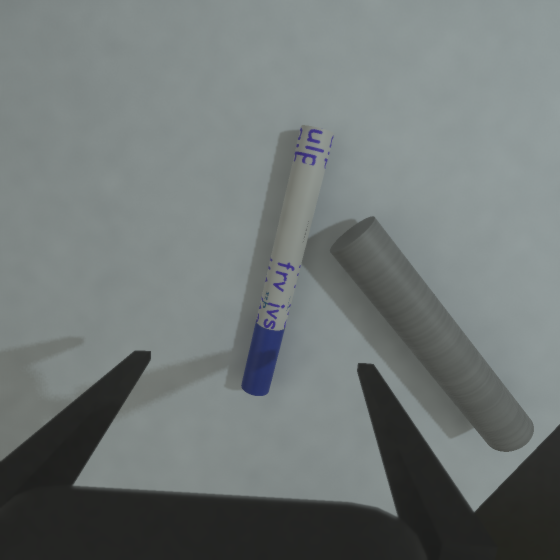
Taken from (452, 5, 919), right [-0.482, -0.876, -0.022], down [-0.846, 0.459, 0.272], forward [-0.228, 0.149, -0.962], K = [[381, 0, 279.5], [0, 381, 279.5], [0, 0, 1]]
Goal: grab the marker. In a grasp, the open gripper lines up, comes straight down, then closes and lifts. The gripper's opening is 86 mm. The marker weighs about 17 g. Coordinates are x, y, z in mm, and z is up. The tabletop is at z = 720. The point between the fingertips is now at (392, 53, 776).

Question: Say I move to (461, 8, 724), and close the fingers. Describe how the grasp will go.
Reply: It's held firmly, and lifts cleanly.

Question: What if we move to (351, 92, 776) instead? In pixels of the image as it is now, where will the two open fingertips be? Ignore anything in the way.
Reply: (132, 464) and (320, 475)

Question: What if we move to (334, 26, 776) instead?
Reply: (277, 434) and (472, 445)
